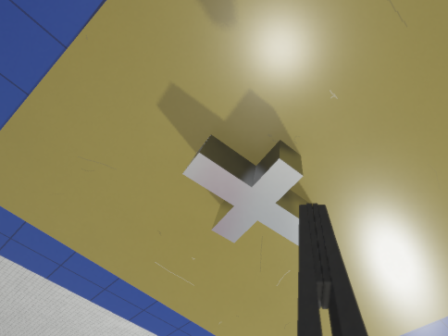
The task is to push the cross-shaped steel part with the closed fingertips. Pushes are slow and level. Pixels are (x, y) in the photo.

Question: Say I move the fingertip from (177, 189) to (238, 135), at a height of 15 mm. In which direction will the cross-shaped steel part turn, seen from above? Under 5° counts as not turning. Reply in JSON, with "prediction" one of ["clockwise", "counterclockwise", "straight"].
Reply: {"prediction": "clockwise"}
